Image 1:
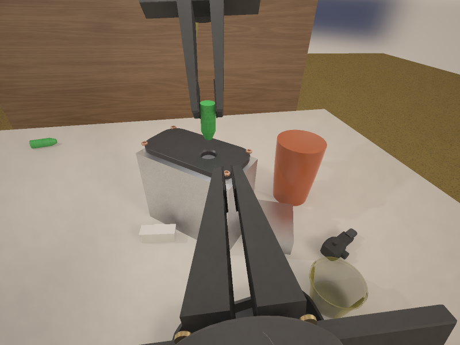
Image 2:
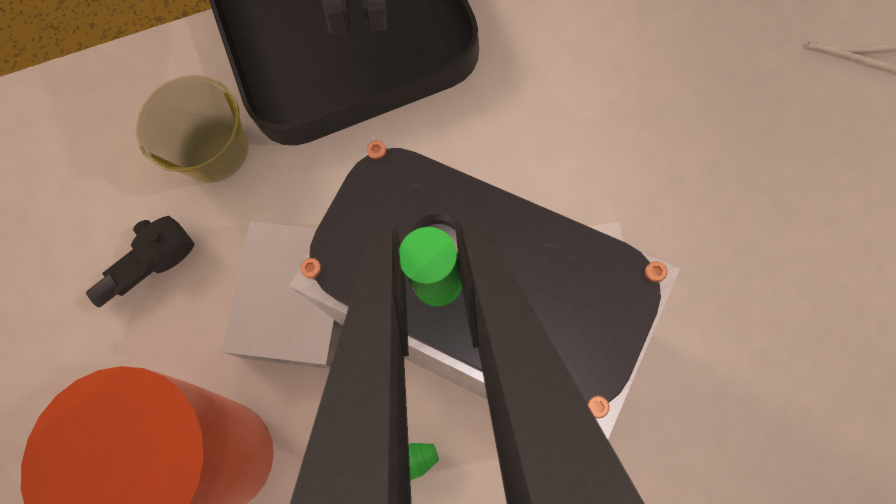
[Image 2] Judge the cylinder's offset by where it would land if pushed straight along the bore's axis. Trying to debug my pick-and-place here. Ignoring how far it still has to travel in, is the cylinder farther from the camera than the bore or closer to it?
Closer
